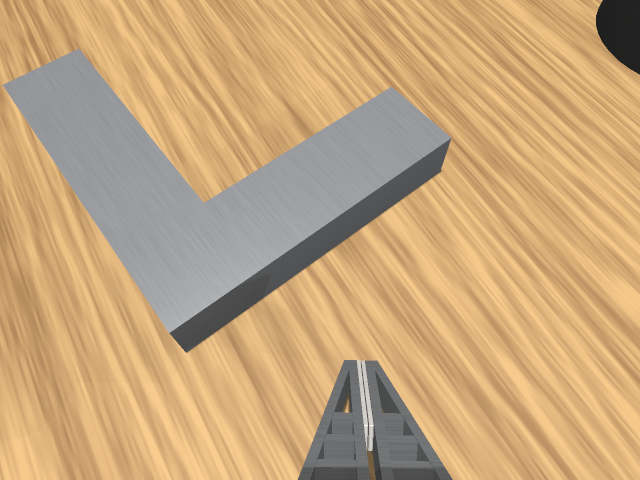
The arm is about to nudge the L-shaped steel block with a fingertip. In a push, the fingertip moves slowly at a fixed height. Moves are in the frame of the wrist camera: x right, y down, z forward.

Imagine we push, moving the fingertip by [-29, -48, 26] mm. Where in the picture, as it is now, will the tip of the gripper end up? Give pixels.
[261, 199]

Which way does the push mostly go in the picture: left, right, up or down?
up

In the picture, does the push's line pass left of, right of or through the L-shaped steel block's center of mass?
Right of it

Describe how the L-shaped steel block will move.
It slides, and turns counterclockwise by about 10° (seen from above).

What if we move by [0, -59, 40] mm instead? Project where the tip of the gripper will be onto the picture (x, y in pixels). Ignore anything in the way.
[351, 169]
